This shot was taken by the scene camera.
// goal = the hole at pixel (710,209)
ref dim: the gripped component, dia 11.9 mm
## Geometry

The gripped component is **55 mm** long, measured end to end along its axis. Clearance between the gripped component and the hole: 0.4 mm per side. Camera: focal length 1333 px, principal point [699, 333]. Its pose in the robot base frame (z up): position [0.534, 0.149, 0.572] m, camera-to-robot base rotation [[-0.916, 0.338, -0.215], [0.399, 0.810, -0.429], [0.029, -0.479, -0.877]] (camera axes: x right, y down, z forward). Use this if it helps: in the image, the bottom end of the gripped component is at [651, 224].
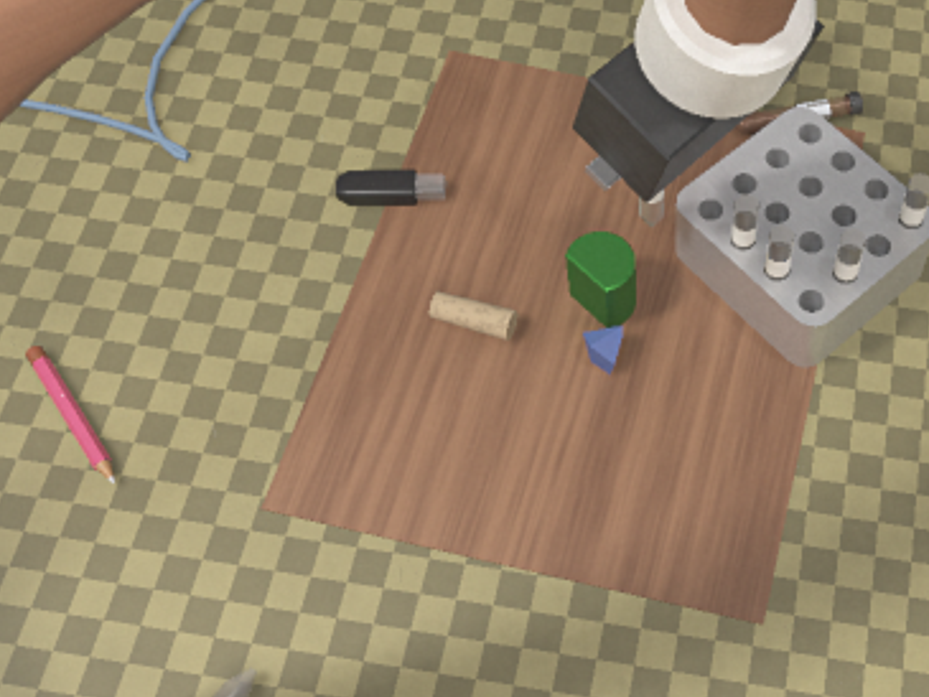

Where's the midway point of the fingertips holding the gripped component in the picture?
[651, 169]

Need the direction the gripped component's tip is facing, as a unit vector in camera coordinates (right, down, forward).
[-0.03, 0.48, 0.88]

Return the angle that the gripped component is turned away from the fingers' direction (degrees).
16°

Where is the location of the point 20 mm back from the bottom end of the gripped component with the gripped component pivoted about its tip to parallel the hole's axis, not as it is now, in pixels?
[651, 201]

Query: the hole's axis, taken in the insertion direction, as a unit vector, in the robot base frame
[0.00, 0.00, -1.00]

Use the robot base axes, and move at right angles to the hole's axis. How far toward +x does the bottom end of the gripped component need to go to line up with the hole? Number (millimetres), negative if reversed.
-31

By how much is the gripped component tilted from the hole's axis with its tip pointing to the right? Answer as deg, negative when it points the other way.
0

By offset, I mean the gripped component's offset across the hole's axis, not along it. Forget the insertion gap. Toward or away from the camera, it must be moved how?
Away from the camera

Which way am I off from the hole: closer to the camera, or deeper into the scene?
Closer to the camera.

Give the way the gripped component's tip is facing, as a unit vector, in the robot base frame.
[0.00, 0.00, -1.00]

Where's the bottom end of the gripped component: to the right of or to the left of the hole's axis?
left

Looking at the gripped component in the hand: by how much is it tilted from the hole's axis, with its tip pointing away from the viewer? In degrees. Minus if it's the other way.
0
